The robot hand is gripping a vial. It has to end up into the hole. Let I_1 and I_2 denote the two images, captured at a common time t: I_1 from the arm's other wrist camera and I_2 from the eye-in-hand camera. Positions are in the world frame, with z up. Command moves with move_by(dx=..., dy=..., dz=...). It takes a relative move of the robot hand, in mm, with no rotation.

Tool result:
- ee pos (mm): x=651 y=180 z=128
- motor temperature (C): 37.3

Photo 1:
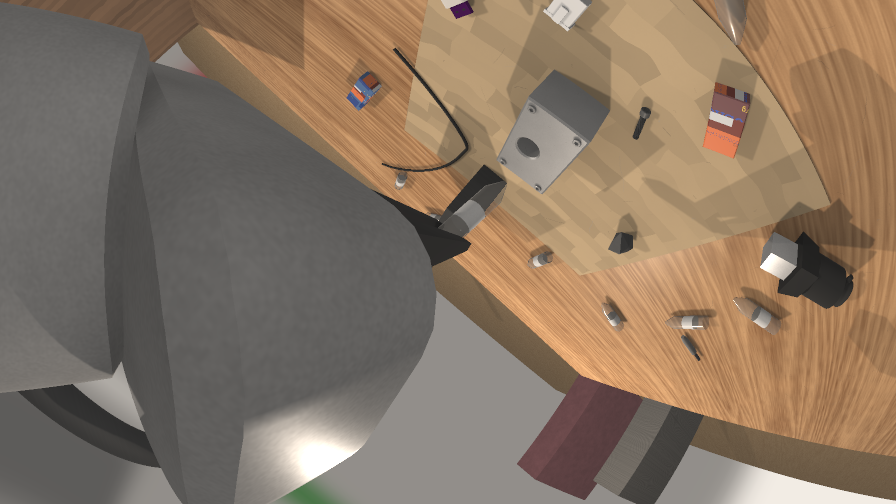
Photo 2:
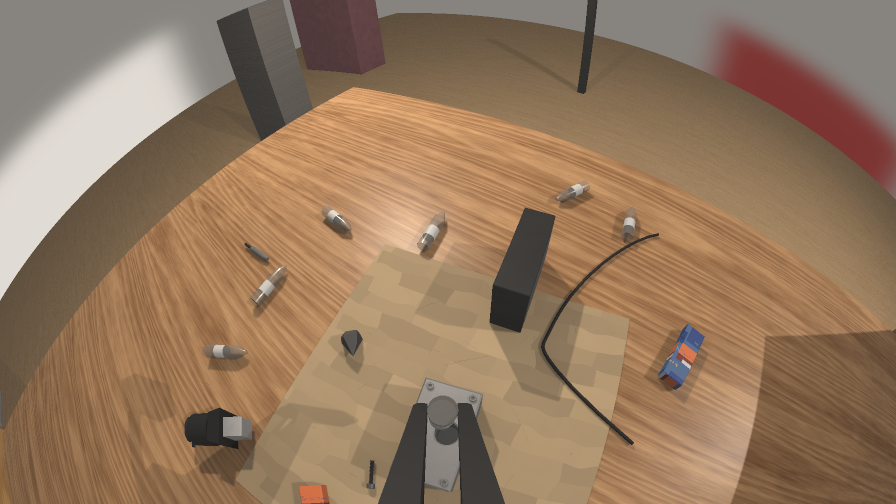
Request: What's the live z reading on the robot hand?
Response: 128
